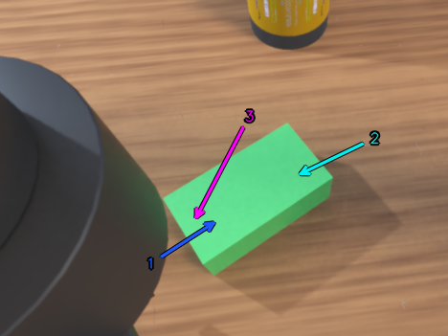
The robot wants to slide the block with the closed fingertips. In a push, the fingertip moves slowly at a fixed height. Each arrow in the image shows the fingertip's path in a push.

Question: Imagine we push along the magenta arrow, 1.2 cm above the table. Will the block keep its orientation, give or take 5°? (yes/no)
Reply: no
